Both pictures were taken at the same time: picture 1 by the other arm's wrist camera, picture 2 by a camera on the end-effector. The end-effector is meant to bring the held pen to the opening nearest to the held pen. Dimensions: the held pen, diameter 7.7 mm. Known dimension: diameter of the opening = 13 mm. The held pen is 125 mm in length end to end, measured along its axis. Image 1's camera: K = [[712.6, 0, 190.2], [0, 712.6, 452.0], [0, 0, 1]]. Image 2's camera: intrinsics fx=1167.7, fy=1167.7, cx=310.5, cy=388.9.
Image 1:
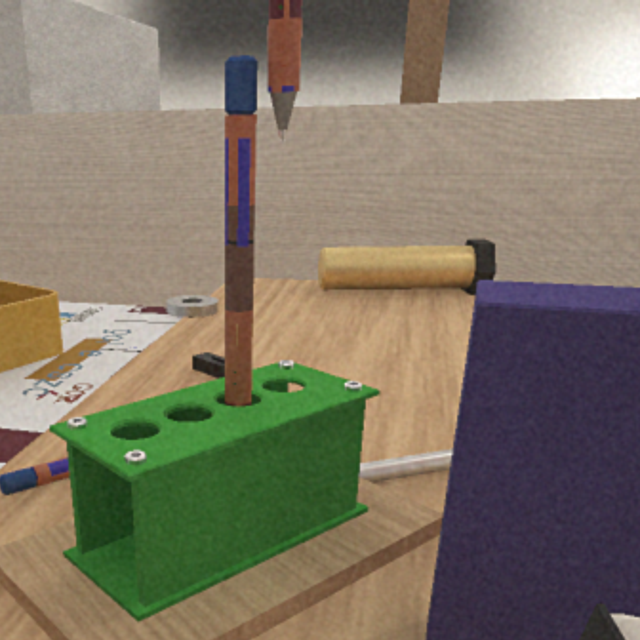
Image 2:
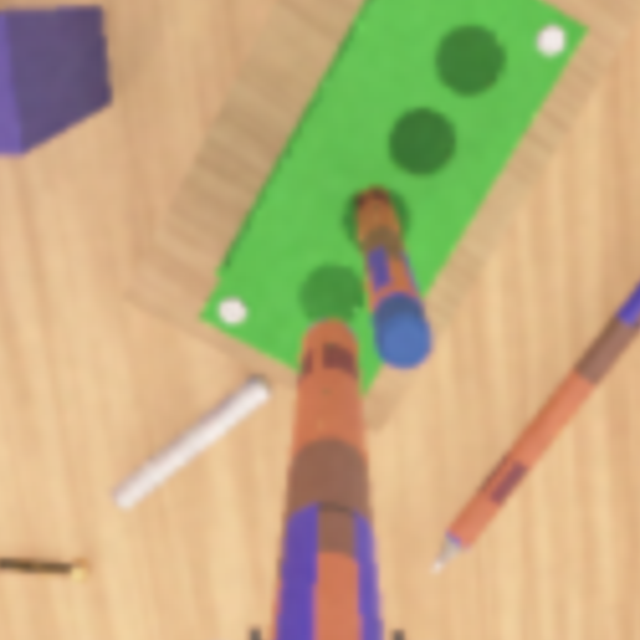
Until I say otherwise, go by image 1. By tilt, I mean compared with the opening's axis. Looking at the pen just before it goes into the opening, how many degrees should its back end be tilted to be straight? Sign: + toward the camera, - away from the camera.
-4°
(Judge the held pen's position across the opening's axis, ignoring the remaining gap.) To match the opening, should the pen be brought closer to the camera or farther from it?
Farther
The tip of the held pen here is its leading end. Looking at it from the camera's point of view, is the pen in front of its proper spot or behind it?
front
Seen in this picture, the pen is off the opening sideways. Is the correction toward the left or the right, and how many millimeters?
Toward the right, 2.4 mm
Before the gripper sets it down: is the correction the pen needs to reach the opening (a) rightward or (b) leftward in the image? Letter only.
a
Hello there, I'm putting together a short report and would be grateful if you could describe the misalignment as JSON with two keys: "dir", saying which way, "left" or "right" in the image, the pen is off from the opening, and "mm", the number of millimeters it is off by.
{"dir": "left", "mm": 2.4}
